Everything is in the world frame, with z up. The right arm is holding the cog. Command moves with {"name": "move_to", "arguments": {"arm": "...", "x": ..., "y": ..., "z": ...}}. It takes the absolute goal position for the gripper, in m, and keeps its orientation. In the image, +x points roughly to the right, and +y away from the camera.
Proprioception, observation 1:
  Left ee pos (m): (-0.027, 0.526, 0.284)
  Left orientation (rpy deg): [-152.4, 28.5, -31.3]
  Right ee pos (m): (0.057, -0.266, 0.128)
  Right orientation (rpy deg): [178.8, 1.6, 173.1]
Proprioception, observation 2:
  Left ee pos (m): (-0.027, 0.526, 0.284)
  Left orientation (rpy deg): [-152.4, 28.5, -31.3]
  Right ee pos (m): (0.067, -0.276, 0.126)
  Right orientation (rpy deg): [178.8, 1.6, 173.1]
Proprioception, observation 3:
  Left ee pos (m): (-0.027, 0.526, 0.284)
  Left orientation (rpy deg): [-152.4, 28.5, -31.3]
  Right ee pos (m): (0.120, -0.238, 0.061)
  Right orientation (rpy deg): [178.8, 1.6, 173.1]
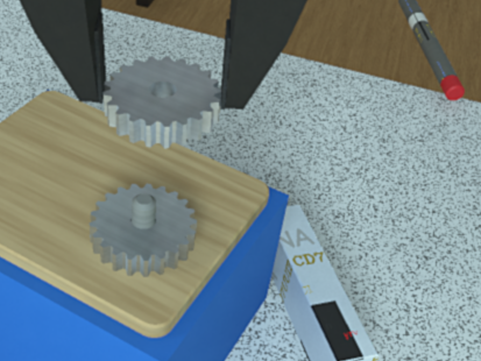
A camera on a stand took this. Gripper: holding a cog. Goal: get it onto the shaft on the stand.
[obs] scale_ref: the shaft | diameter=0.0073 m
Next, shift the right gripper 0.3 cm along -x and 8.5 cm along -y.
{"name": "move_to", "arguments": {"arm": "right", "x": 0.117, "y": -0.323, "z": 0.061}}
